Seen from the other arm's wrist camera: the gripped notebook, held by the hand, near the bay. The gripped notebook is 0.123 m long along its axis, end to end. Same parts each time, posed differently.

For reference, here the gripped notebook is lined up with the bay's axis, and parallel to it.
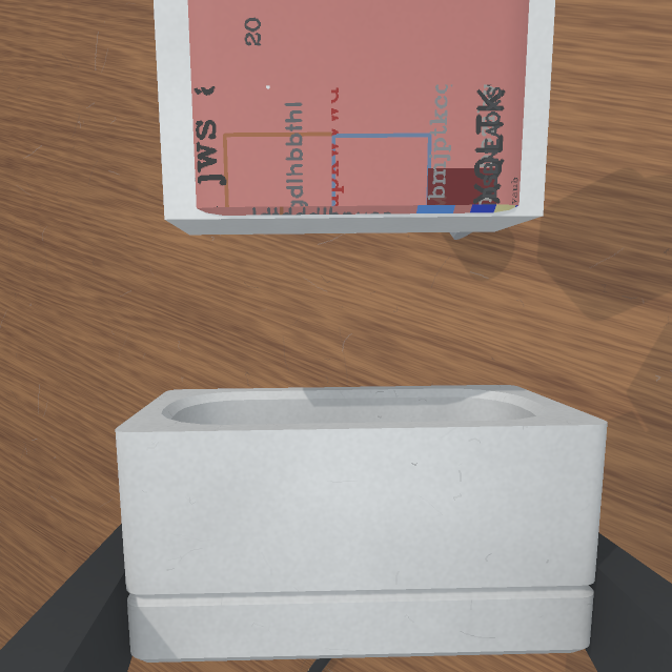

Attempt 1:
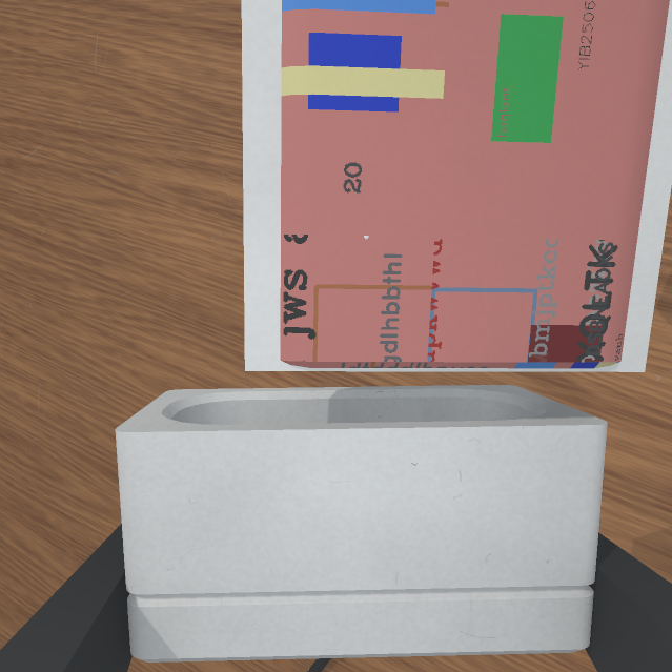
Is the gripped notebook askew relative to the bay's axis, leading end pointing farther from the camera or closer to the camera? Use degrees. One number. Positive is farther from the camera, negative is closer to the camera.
2
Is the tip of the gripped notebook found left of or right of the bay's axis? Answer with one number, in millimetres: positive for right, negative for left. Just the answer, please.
12.8

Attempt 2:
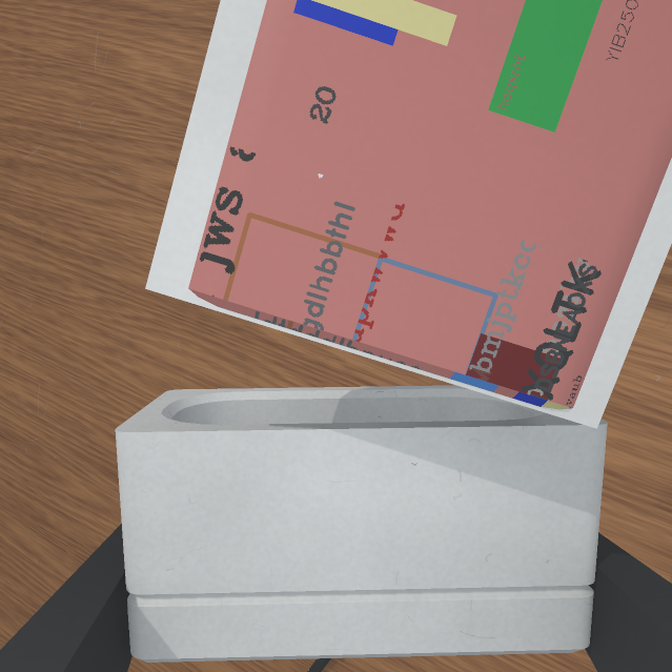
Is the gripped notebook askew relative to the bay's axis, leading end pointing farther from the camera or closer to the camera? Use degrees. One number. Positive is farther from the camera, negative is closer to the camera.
-2
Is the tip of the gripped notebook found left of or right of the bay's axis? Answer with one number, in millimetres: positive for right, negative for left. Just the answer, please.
2.7

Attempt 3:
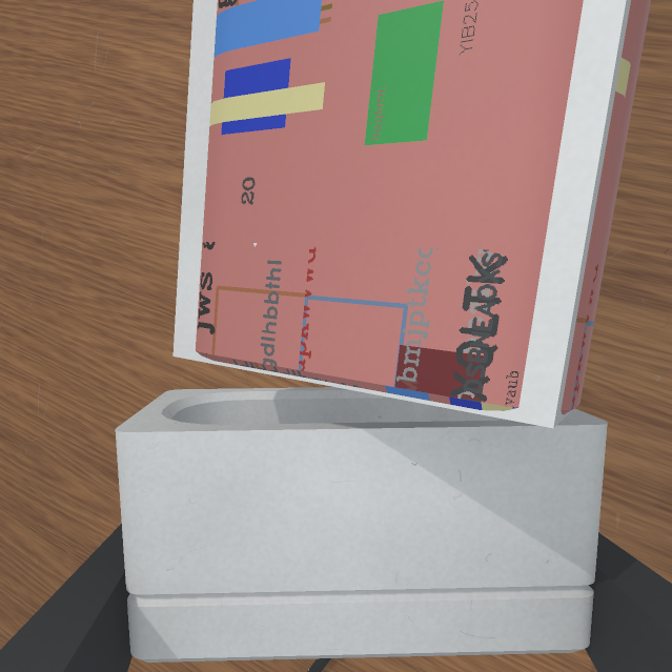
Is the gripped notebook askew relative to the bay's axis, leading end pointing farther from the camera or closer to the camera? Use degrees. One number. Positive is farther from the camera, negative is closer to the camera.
-1
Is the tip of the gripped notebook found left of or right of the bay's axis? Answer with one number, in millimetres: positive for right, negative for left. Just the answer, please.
1.4

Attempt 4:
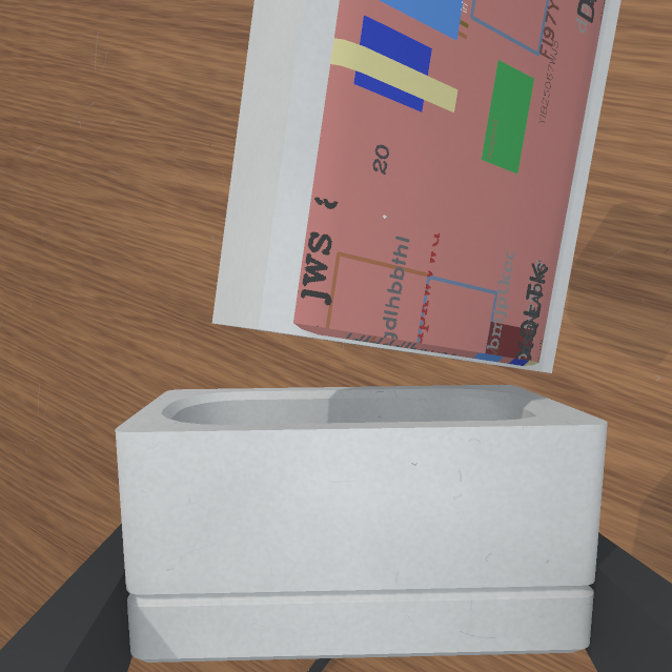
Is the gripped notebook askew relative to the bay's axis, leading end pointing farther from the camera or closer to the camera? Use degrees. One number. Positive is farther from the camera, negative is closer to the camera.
-5
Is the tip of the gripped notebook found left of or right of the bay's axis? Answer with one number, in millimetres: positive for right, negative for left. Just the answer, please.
6.9

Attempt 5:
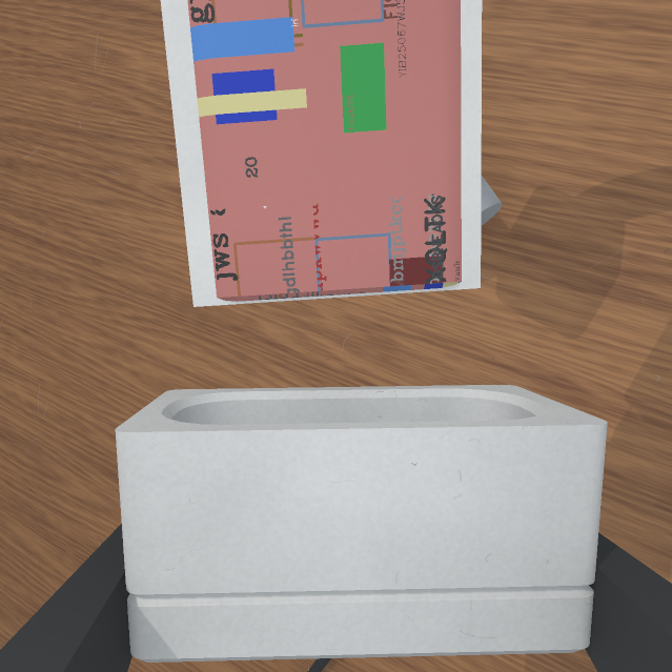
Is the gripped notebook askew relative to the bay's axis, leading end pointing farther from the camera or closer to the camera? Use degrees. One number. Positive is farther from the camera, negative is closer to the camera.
3
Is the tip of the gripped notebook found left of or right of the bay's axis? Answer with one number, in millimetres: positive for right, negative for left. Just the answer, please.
-2.7
